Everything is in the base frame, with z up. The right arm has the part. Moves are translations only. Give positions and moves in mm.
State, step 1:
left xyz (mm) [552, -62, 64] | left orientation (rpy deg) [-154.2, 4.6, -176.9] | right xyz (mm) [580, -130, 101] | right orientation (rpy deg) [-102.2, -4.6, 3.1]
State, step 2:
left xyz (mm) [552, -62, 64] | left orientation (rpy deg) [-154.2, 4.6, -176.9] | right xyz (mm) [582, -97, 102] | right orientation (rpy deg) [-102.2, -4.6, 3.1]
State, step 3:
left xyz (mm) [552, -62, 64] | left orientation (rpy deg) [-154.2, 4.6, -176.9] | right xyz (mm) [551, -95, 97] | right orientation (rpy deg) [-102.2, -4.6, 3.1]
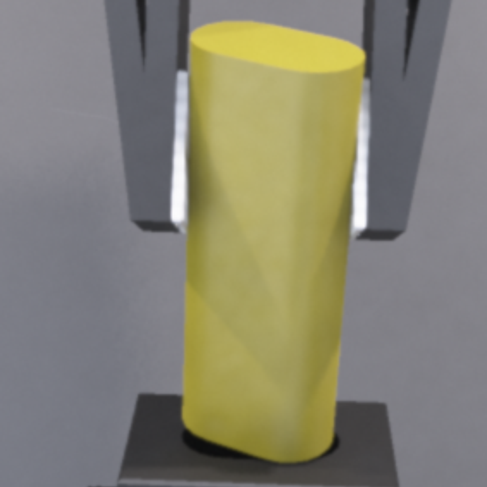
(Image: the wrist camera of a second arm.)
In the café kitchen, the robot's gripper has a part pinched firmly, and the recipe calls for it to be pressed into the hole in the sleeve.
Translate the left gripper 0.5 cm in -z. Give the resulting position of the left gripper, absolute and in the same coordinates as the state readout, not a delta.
[552, -62, 59]
